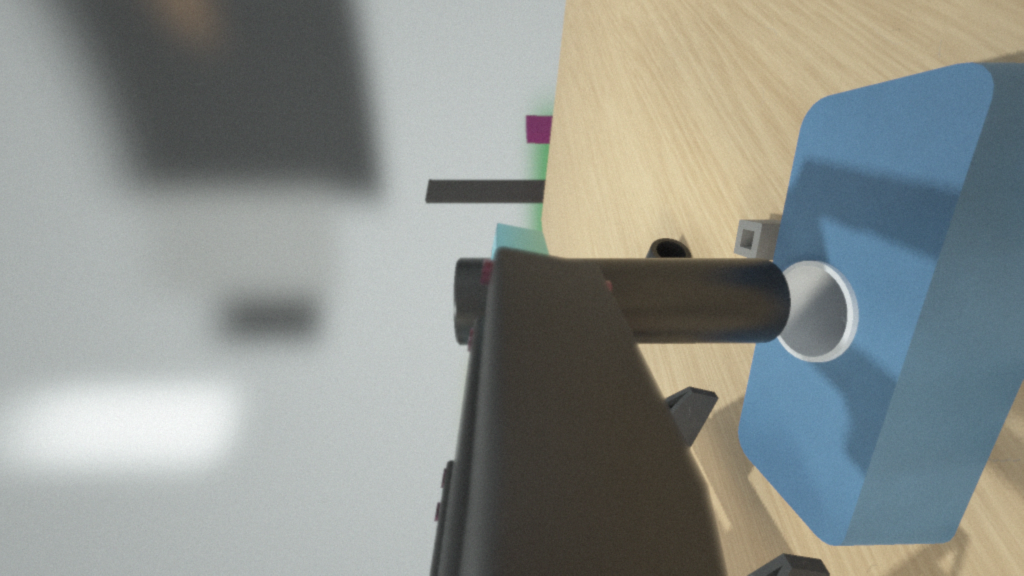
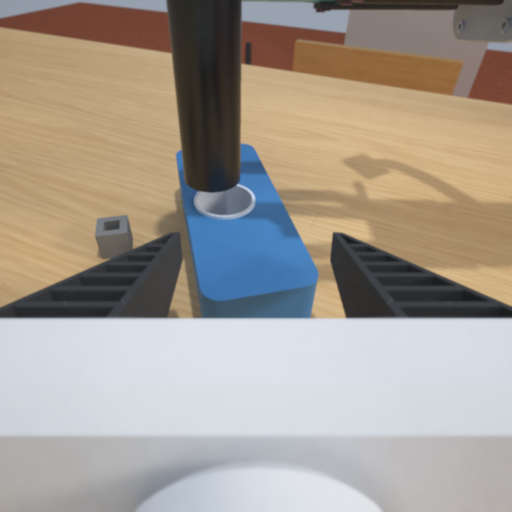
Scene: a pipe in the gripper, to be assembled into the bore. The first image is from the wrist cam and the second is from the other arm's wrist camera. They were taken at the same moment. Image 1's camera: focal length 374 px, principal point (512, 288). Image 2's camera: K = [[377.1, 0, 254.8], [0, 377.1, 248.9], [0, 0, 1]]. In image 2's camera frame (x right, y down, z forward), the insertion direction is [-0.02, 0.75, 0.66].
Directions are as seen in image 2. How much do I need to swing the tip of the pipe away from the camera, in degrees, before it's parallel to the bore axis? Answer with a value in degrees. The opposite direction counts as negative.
1

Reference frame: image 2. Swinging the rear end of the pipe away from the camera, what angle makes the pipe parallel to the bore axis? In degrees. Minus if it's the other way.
-1
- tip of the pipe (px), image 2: (212, 177)
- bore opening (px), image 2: (224, 198)

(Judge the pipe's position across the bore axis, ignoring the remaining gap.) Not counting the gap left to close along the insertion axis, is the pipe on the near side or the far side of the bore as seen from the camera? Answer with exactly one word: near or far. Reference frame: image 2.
far

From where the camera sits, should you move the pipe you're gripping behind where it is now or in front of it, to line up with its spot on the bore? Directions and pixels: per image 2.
In front
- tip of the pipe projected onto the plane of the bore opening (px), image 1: (794, 300)
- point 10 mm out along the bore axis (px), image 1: (777, 311)
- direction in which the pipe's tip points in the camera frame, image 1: [1.00, 0.00, 0.04]
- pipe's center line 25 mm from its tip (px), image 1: (688, 300)
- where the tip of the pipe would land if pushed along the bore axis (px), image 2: (213, 198)
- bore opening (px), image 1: (805, 311)
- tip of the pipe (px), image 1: (757, 300)
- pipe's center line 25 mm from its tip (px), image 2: (210, 132)

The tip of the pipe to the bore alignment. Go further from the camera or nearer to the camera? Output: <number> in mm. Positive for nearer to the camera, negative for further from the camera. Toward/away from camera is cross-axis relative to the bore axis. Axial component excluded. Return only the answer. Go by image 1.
5

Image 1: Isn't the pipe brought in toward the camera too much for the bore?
No
